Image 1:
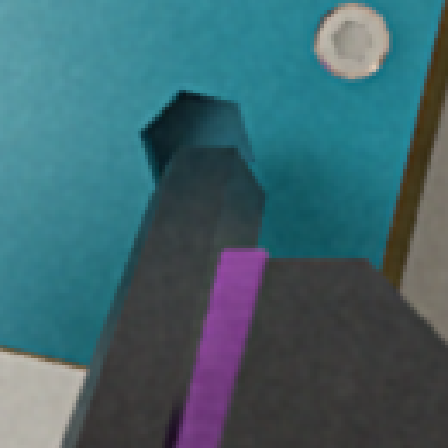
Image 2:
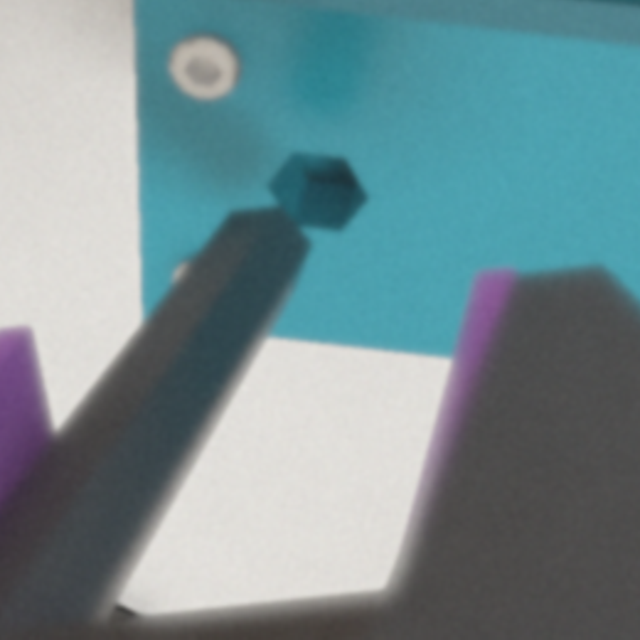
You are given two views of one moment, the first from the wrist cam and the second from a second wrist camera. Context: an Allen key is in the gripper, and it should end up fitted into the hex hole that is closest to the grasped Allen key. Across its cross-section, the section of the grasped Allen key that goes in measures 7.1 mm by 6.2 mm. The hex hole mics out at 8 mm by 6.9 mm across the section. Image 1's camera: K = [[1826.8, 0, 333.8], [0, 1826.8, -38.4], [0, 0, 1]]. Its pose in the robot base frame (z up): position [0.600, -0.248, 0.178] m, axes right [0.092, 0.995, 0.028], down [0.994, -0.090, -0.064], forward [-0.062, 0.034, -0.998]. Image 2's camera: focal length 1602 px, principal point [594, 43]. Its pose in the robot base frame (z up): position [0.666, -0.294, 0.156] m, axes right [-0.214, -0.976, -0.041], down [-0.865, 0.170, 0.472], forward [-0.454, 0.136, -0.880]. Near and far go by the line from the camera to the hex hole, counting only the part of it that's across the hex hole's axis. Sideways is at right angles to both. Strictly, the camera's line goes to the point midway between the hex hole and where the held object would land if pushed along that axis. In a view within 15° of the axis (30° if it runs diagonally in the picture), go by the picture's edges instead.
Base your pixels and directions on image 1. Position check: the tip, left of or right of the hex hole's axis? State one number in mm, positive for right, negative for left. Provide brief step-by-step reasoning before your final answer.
Tip at [209, 192], hex hole at [197, 146]
Gap along the axis ≈ 10.6 mm
Pushed straight in, it lands at [215, 183]
Its miss has a component of 18.4 px right
Scale that way ≈ 14.85 px/mm
Offset = 18.4 / 14.85 = 1.2 mm
=> 1.2

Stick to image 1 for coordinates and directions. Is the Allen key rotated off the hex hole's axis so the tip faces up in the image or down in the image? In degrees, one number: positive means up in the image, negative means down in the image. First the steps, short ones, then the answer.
Tip at [209, 192]
30 mm back along its center line: [150, 412]
If it were straight, that would be at [182, 233]
The difference has a component of 182.1 px down in the image
At about 22.26 px/mm, that's 182.1 / 22.26 = 8.2 mm
Its back end leans asin(8.2 / 30) = 16° that way, so its tip points up in the image
=> 16

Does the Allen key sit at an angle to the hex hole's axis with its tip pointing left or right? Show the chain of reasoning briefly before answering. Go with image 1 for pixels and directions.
Tip at [209, 192]
30 mm back along its center line: [150, 412]
If it were straight, that would be at [182, 233]
The difference has a component of 33.3 px left
At about 22.08 px/mm, that's 33.3 / 22.08 = 1.5 mm
Its back end leans asin(1.5 / 30) = 3° that way, so its tip points right
=> right

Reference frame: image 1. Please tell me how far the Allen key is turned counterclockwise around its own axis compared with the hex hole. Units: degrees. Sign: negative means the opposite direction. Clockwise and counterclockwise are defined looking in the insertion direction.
15

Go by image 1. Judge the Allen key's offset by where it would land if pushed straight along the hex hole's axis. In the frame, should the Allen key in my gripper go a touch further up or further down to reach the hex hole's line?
up

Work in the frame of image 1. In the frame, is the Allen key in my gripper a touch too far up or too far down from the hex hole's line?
down
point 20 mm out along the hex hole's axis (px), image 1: [180, 159]
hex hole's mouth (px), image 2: [317, 192]
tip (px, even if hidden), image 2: [264, 247]
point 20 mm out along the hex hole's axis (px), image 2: [259, 359]
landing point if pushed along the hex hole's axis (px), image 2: [295, 166]
